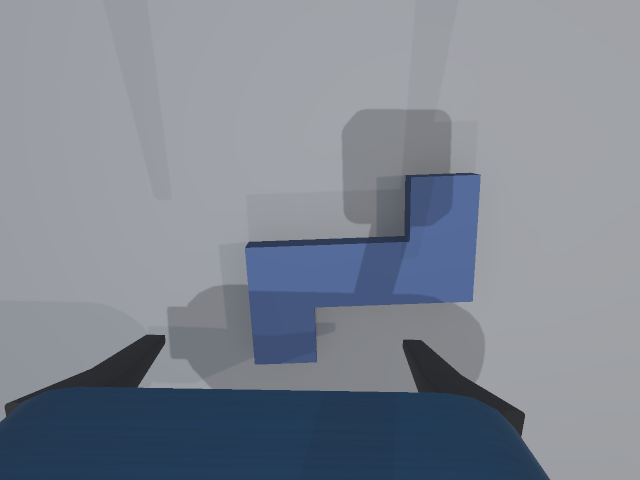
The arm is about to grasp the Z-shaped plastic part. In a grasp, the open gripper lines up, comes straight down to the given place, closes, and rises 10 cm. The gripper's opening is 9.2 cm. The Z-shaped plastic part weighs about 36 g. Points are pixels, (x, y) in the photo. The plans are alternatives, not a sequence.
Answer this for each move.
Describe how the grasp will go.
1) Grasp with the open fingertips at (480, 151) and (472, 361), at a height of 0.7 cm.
It slips out as the fingers close.
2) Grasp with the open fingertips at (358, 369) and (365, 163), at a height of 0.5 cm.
It's held firmly, and lifts cleanly.
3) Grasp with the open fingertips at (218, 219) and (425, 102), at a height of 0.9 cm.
The fingers miss it, and close on air.
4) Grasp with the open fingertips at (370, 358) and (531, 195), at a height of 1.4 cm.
The fingers miss it, and close on air.
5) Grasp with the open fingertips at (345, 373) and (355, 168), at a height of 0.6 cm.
It's held firmly, and lifts cleanly.
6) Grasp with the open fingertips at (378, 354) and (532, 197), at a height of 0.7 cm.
It slips out as the fingers close.
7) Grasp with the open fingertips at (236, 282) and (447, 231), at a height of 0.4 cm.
A finger hits the Z-shaped plastic part on the way in.
